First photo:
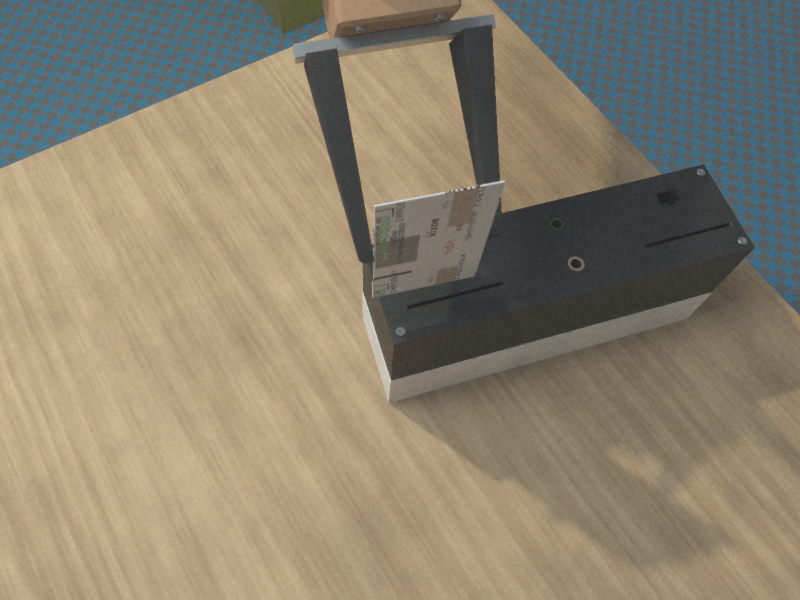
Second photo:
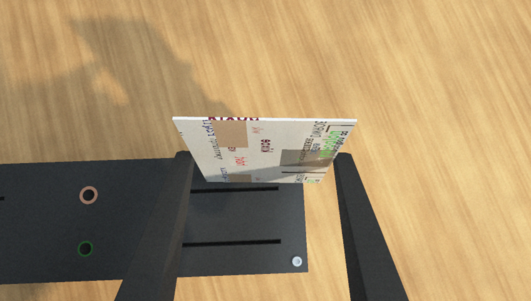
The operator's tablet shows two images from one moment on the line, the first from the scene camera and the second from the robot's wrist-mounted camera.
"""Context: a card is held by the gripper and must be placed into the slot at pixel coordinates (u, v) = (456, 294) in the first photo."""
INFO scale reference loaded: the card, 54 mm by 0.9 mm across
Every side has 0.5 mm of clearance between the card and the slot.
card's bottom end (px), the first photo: (424, 286)
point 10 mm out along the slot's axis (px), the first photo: (458, 286)
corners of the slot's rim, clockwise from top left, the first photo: (408, 305), (501, 281), (502, 284), (409, 308)
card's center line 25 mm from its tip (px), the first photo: (428, 263)
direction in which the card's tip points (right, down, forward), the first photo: [-0.04, 0.41, 0.91]
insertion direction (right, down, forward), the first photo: [-0.04, 0.45, 0.89]
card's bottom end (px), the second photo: (263, 181)
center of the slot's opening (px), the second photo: (225, 190)
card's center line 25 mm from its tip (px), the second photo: (263, 169)
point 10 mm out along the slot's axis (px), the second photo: (223, 186)
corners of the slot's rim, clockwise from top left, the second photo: (174, 190), (276, 186), (276, 189), (174, 193)
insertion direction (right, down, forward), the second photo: [-0.01, 0.24, 0.97]
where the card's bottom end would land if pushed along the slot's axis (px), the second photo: (263, 188)
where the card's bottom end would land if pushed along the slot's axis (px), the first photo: (421, 304)

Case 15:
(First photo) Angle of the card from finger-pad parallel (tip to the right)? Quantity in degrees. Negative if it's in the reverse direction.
0

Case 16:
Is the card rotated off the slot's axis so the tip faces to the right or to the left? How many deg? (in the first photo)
left, 1°

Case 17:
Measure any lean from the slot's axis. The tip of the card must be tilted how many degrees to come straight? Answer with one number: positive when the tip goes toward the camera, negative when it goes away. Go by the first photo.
+2°

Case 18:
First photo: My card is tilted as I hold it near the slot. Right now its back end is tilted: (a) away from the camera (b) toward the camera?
b

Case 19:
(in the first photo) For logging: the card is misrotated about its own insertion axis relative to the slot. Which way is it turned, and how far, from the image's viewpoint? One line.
clockwise 3 degrees

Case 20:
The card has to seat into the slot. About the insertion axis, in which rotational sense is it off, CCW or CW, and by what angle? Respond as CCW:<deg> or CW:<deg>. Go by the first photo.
CW:3

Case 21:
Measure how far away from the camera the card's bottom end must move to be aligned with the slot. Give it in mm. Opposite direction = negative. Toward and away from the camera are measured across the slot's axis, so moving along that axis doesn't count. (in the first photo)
10

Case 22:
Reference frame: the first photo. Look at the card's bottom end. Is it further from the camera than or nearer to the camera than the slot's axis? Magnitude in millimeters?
nearer, 10 mm
